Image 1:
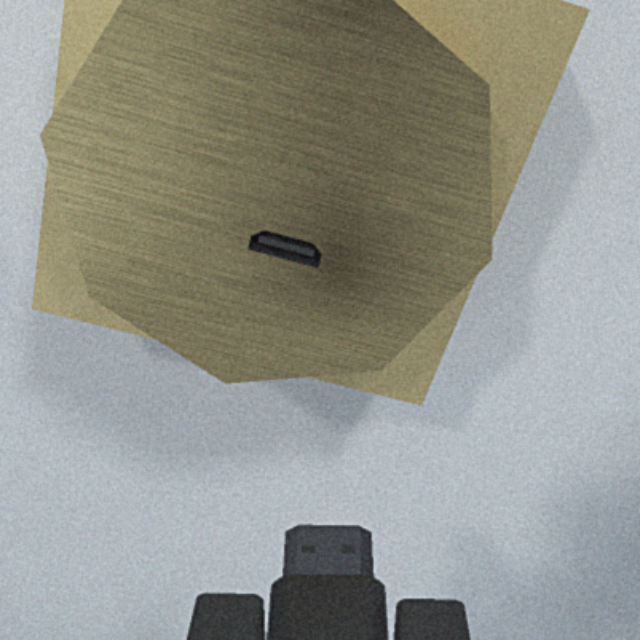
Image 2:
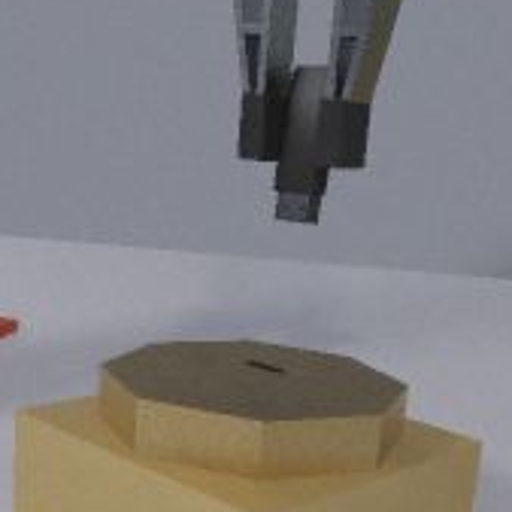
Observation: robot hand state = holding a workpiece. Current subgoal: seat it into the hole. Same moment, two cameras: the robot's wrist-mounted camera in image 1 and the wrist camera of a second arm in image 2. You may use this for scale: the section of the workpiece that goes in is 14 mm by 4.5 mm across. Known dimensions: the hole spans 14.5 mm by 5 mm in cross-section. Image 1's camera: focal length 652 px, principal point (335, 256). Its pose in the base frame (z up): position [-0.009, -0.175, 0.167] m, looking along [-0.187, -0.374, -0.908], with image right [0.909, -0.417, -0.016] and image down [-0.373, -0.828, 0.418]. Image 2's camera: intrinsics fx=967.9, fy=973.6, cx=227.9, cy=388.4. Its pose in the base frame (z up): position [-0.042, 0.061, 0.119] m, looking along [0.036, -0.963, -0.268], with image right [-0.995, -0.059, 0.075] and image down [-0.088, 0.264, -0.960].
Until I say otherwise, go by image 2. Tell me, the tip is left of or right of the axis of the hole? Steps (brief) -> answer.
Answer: Tip at (294, 221), hole at (264, 367)
Gap along the axis ≈ 39.6 mm
Pushed straight in, it lands at (283, 343)
Its miss has a component of 16.3 px right
Scale that way ≈ 3.2 px/mm
Offset = 16.3 / 3.2 = 5.1 mm
=> Right

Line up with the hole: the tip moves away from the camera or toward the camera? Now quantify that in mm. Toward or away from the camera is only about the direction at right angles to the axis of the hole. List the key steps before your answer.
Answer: Image 2: tip at (294, 221), hole at (264, 367)
Image 1: tip at (328, 531), hole at (286, 247)
Let g be the gap along the axis, d the offset away from image 2's camera, and s the offset to the right in image 2
s ≈ 5.1 mm
In image 2 it looks 46.6 mm out along the axis: 0.97 g + 0.24 d = 46.6
In image 1 it looks 43.8 mm out along the axis: 0.41 g + 0.73 d + 0.54 s = 43.8
Solving: g = 39.6 mm, d = 34.0 mm
=> 34.0 mm toward

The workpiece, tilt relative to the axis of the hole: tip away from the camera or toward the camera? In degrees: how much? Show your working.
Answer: If it were straight, the workpiece would be seen about 84° from end-on
It's seen about 95° from end-on
Its rear end leans 95 - 84 = 11° away from the camera, so its tip points toward the camera
=> 11° toward

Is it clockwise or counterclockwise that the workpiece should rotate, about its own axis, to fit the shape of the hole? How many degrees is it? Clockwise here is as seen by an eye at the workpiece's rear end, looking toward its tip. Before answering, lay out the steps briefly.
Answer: Across its tip, its midline runs from (274, 219) to (314, 224)
Matched to the hole, that would run from (277, 220) to (311, 223)
So it's rolled about 15° counterclockwise
=> 15° clockwise

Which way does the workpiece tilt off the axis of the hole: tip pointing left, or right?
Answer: Left

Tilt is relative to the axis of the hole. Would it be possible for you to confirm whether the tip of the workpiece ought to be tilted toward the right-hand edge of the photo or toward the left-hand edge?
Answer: It ought to be tilted toward the right-hand edge.

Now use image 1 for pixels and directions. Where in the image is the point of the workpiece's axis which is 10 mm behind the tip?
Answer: (328, 593)

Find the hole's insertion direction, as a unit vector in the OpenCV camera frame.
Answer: [0.02, -0.42, 0.91]

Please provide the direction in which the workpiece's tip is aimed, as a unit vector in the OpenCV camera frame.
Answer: [0.00, -0.58, 0.81]

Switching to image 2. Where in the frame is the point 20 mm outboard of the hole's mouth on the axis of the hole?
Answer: (270, 300)

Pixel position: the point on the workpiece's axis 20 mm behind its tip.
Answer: (304, 158)

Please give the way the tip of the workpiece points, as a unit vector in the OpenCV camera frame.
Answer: [-0.15, 0.98, 0.09]

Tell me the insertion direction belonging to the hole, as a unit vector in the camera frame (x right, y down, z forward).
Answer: [-0.08, 0.96, 0.27]

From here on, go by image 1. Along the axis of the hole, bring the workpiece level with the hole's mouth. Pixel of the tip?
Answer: (333, 386)

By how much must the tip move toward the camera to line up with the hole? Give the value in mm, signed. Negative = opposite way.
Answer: 31.8

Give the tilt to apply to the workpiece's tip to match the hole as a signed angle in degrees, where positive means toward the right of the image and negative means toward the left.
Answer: +2°

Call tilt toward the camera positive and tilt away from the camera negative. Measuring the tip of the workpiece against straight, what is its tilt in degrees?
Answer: +11°

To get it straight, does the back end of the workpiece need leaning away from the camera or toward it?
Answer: Toward the camera
